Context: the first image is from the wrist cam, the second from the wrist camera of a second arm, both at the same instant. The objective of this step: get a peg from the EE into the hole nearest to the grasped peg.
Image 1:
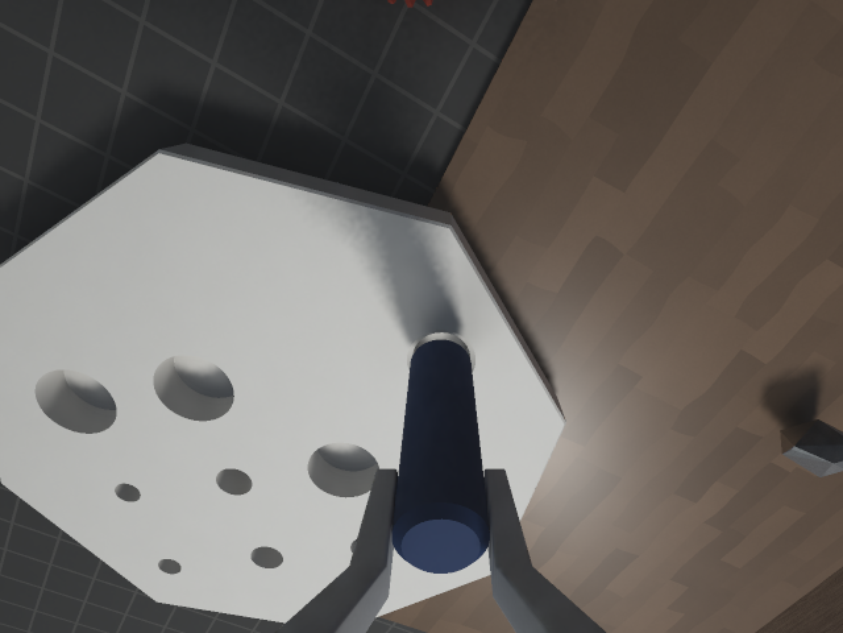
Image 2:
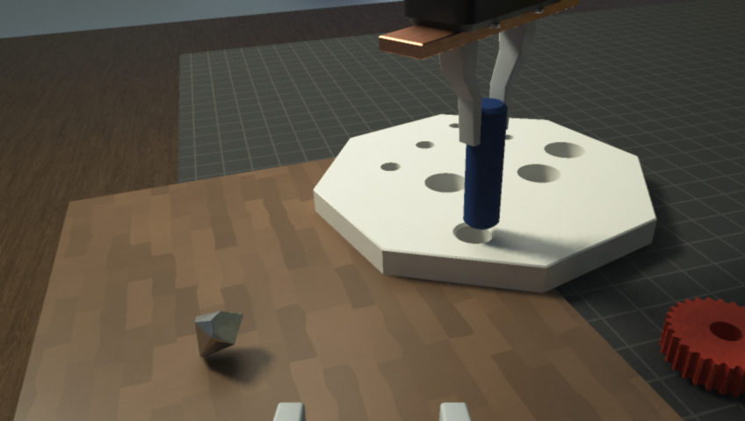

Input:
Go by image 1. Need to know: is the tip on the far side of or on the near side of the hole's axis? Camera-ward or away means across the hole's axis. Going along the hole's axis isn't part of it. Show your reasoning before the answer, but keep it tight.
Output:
Image 1: tip at (440, 362), hole at (441, 360)
Image 2: tip at (481, 222), hole at (474, 232)
Let g be the gap along the axis, d the offset away from image 1's camera, and s the offset to the right in image 1
s ≈ -0.2 mm
In image 1 it looks 0.6 mm out along the axis: 0.52 g + 0.85 d = 0.6
In image 2 it looks 5.5 mm out along the axis: 0.85 g + 0.3 d - 0.43 s = 5.5
Solving: g = 7.8 mm, d = -4.1 mm
Answer: near side

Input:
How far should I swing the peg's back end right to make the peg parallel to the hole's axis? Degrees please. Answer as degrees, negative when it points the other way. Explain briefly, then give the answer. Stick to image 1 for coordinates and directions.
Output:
Tip at (440, 362)
50 mm back along its center line: (440, 483)
If it were straight, that would be at (439, 483)
The difference has a component of 1.2 px right
At about 4.58 px/mm, that's 1.2 / 4.58 = 0.3 mm
Its back end leans asin(0.3 / 50) = 0° that way
Answer: 0
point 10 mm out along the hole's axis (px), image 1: (441, 377)
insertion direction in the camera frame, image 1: [0.01, -0.44, 0.90]
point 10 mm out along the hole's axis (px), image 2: (474, 216)
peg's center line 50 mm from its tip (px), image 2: (485, 134)
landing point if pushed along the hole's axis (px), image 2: (480, 234)
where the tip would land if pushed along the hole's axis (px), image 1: (440, 350)

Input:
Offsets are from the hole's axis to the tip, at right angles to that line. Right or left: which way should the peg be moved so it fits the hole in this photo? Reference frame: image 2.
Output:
left

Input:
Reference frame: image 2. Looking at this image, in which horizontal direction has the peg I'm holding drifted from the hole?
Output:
To the right.
